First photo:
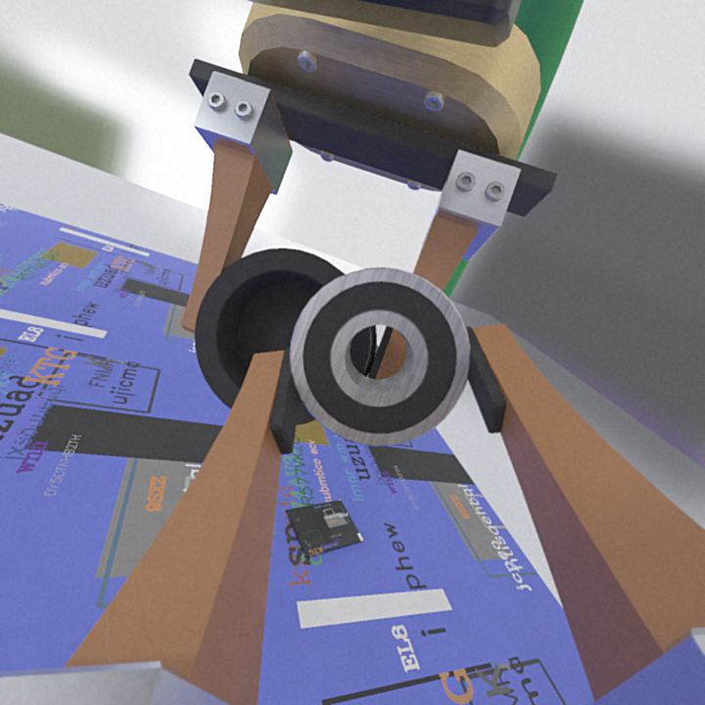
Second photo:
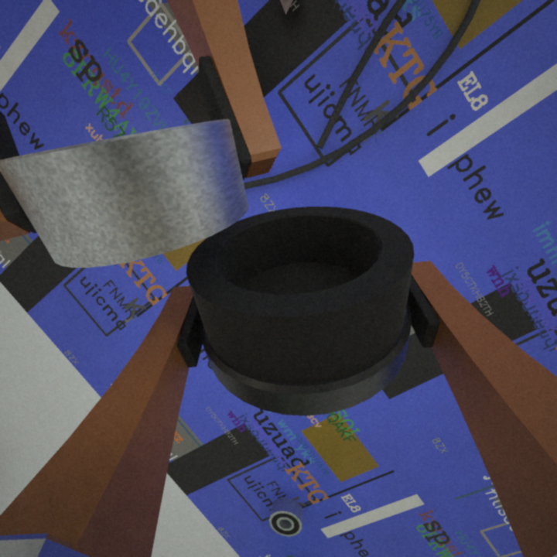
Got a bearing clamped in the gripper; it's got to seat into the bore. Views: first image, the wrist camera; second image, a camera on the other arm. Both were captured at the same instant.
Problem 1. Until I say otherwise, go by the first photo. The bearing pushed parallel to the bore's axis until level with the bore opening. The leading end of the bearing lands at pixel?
[378, 350]
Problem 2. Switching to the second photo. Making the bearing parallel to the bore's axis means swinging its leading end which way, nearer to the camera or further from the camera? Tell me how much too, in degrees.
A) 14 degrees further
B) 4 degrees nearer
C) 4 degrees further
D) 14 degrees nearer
C
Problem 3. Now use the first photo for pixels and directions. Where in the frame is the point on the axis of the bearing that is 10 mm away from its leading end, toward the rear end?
[378, 356]
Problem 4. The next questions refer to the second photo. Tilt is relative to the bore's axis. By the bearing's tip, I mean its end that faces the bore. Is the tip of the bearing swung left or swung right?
It's swung right.
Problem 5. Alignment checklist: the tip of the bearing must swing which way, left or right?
left
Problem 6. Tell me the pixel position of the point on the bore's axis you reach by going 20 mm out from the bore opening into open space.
[285, 144]
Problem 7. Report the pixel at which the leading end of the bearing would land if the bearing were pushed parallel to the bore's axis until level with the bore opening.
[175, 270]
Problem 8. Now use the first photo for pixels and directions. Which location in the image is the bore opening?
[280, 337]
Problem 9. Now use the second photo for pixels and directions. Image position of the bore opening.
[295, 245]
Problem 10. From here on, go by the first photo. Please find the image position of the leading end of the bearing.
[378, 351]
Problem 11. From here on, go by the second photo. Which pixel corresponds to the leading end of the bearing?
[158, 223]
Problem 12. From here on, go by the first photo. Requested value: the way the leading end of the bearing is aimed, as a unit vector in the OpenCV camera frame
[0.06, -0.10, 0.99]
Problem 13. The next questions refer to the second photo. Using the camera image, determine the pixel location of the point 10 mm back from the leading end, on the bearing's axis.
[136, 167]
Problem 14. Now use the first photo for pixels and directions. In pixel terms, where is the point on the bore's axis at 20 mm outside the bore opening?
[254, 336]
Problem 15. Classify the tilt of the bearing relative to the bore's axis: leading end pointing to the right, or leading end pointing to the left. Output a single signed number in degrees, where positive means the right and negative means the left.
-1
